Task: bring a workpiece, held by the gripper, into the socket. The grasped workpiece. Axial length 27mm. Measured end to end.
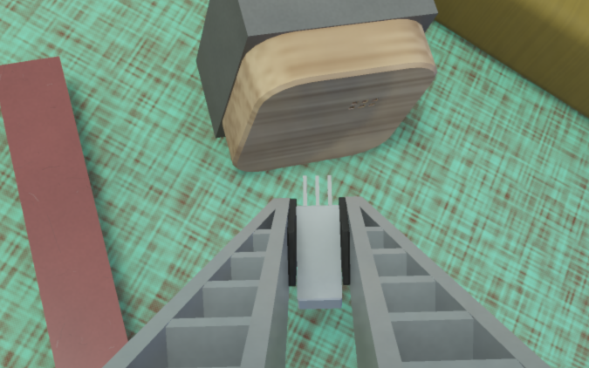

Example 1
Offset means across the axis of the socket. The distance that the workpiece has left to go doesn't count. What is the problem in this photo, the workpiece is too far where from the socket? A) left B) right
A
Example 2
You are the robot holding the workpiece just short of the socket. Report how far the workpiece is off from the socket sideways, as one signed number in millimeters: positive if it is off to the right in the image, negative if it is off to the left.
-14.6 mm
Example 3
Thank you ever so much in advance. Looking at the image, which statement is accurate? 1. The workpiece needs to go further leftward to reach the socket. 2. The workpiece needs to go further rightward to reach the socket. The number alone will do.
2
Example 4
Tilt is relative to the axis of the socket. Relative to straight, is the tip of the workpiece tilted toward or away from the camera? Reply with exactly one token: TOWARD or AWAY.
AWAY
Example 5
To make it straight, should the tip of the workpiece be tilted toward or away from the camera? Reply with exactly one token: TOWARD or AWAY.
TOWARD
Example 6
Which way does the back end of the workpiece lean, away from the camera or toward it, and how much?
Toward the camera, 10 degrees.
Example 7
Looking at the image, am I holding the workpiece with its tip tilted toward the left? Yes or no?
No
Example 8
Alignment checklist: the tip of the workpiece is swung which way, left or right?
right
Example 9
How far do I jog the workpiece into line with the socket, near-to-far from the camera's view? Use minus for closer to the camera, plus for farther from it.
+16.9 mm
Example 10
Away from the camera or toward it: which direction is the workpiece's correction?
Away from the camera.
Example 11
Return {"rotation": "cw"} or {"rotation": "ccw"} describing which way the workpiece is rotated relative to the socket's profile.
{"rotation": "ccw"}
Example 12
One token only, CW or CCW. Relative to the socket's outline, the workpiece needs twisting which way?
CW
